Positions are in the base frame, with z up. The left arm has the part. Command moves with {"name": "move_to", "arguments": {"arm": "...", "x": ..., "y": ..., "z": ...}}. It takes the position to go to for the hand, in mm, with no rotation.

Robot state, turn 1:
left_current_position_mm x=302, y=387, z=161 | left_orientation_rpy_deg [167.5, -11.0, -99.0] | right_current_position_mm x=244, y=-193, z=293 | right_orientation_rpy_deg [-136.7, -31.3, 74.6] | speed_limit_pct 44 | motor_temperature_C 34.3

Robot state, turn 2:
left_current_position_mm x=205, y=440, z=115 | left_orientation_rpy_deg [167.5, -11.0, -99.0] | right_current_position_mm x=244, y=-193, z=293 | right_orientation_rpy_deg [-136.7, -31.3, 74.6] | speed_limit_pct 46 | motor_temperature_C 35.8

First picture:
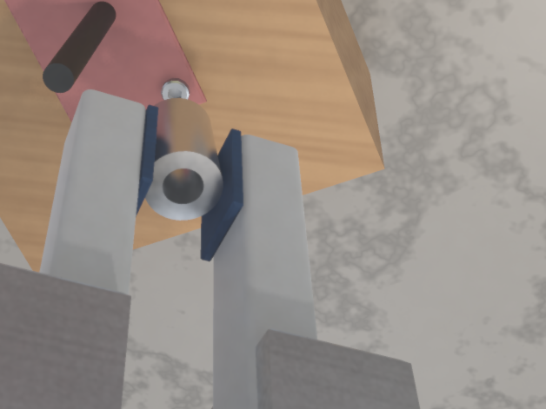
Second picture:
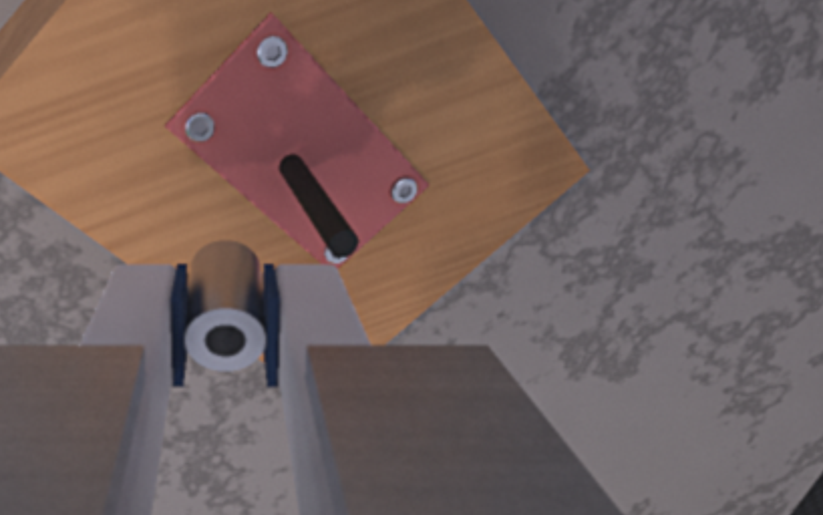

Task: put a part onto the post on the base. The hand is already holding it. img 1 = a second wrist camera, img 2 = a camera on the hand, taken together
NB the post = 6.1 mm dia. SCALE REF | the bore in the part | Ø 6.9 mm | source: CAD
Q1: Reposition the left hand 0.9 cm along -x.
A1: {"name": "move_to", "arguments": {"arm": "left", "x": 196, "y": 440, "z": 115}}

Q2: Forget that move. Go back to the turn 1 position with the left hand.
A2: {"name": "move_to", "arguments": {"arm": "left", "x": 302, "y": 387, "z": 161}}

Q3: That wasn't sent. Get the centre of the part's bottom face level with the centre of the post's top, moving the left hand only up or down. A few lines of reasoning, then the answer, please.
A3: Now at x=205, y=440, z=115
Move by x=0, y=0, z=-4
x: 205 + 0 = 205
y: 440 + 0 = 440
z: 115 - 4 = 111
=> {"name": "move_to", "arguments": {"arm": "left", "x": 205, "y": 440, "z": 111}}
